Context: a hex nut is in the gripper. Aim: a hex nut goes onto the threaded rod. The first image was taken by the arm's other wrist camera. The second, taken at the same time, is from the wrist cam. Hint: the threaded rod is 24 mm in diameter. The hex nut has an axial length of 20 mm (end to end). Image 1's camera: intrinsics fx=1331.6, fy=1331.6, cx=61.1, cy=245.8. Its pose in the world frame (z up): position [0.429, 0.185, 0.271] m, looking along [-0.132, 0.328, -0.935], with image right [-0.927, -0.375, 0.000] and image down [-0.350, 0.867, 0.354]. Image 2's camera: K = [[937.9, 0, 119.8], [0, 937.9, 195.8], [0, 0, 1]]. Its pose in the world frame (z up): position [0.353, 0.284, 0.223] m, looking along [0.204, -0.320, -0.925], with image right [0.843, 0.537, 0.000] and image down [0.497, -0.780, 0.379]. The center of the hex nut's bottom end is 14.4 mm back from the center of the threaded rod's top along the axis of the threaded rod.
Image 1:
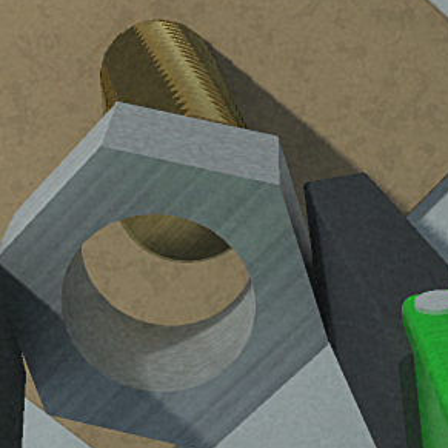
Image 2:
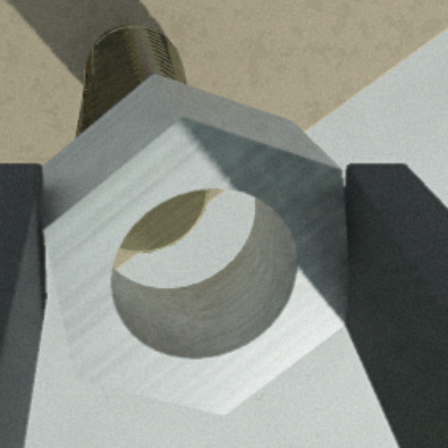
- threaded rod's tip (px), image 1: (190, 193)
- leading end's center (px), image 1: (167, 246)
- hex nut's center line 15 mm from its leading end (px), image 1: (160, 288)
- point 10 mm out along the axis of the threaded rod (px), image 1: (196, 215)
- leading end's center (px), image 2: (174, 214)
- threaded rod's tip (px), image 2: (140, 191)
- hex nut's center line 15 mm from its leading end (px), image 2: (196, 258)
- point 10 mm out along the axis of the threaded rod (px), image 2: (141, 215)
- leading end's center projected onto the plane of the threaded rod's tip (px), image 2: (169, 179)
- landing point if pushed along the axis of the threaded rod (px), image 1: (160, 212)

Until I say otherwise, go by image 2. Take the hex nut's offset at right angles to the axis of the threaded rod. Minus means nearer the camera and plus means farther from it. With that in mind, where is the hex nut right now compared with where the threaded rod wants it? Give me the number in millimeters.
-1.6 mm

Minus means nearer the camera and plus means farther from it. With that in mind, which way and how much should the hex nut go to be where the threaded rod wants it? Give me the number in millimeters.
+1.6 mm

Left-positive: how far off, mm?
-5.0 mm

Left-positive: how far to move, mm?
5.0 mm

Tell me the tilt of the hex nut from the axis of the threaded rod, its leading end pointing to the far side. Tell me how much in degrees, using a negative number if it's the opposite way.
-1
